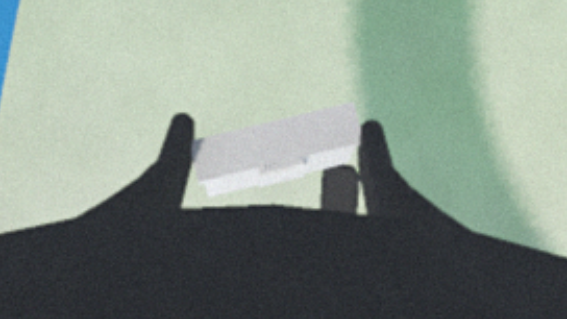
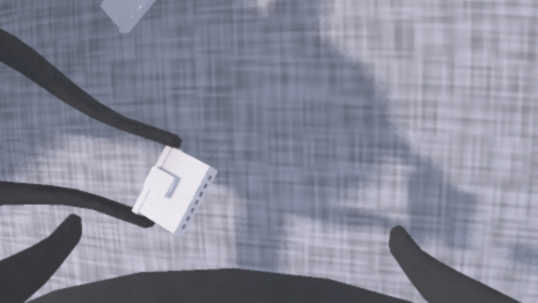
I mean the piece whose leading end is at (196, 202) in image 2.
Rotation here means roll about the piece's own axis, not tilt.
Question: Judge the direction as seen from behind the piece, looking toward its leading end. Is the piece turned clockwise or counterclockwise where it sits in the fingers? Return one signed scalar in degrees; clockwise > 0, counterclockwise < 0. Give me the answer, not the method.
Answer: -16

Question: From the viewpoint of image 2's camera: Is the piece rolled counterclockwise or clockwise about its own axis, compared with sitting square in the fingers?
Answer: Clockwise

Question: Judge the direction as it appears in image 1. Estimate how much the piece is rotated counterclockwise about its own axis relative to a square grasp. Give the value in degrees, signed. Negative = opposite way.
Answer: 16

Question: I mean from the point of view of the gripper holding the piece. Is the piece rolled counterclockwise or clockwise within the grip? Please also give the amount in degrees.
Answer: 16° counterclockwise
